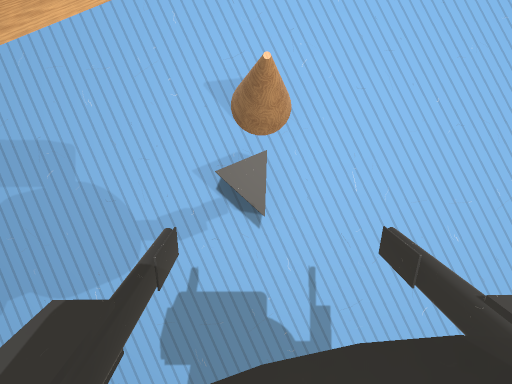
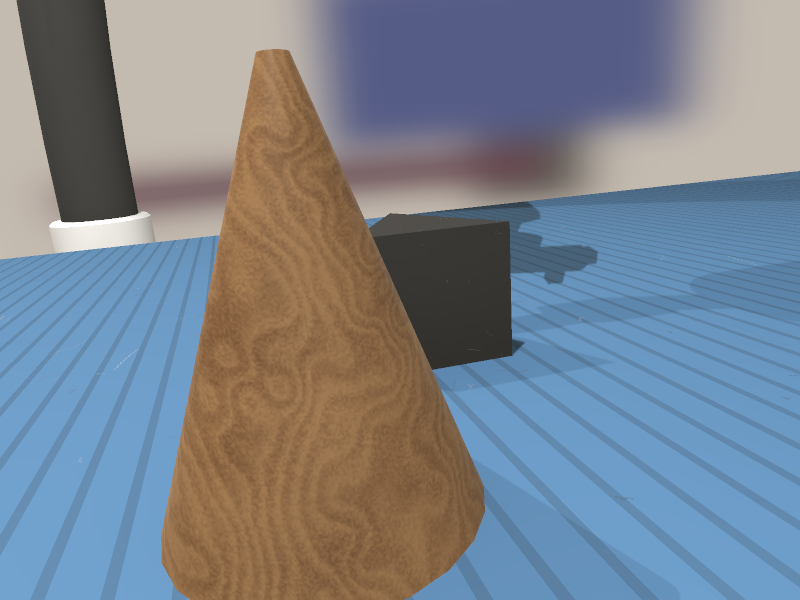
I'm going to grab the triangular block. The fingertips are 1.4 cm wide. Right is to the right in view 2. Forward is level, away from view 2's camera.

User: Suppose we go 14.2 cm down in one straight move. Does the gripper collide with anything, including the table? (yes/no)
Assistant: yes
